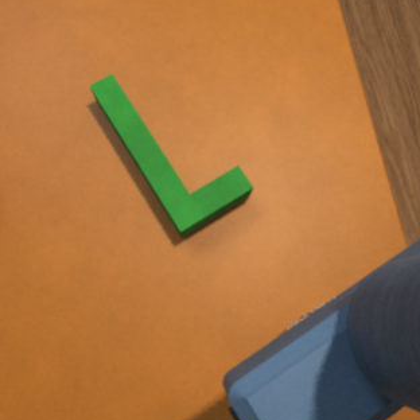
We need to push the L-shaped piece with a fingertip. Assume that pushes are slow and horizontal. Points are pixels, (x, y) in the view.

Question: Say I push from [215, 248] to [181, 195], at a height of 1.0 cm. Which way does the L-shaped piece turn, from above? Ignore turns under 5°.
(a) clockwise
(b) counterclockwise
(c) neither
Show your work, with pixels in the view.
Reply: In the view, it goes mostly up.
The center of mass is at [163, 164].
The push's line passes through the center of mass.
Pushing up, through the center of mass, slides it with almost no turn.
Answer: c
